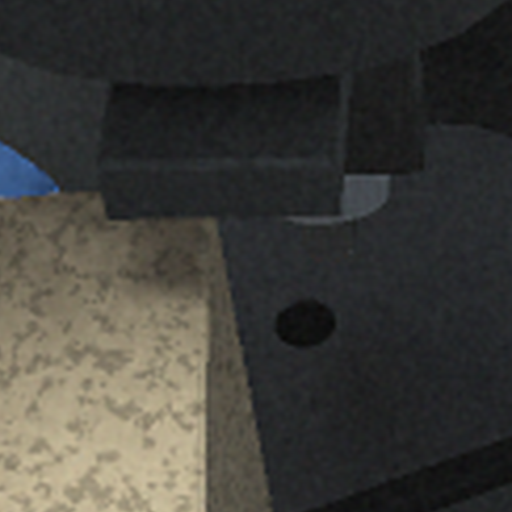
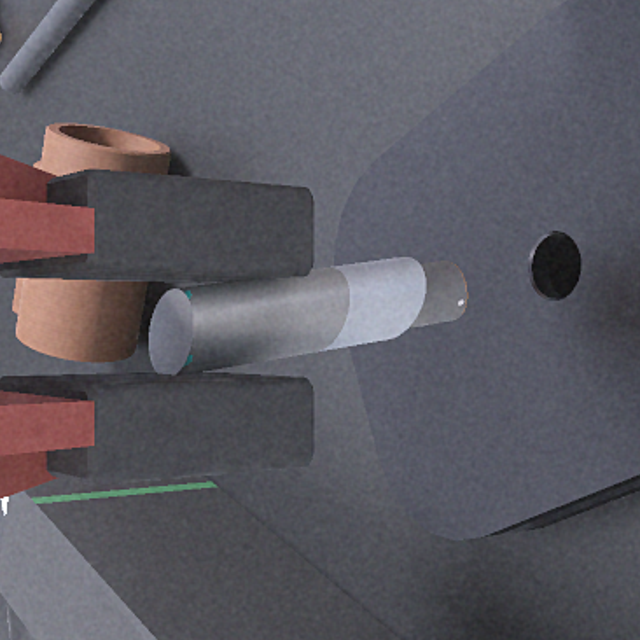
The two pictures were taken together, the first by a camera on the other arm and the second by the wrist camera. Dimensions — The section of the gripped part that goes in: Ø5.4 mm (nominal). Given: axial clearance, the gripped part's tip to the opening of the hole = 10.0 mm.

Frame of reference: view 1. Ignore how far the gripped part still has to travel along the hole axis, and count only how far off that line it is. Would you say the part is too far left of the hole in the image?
No
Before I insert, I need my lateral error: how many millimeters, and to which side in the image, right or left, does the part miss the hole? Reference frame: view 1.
3 mm, right
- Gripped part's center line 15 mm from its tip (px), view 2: (301,313)
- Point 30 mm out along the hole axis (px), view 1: (275,134)
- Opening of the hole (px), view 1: (305,322)
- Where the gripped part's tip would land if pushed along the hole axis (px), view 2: (529,292)
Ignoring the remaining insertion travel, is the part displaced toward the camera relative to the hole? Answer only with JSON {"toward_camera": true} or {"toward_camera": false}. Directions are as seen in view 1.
{"toward_camera": false}
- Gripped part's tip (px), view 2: (450,290)
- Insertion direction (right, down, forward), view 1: [0.03, 0.66, 0.75]
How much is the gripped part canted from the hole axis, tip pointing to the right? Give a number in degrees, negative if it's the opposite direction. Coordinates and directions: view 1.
-10
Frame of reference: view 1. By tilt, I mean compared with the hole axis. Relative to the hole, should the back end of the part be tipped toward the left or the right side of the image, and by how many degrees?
Toward the left side, 10 degrees
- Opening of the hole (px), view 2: (554,266)
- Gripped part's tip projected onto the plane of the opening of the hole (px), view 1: (336,304)
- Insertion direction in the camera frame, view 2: [0.81, 0.00, 0.59]
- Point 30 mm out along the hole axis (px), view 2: (287,254)
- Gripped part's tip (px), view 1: (328,244)
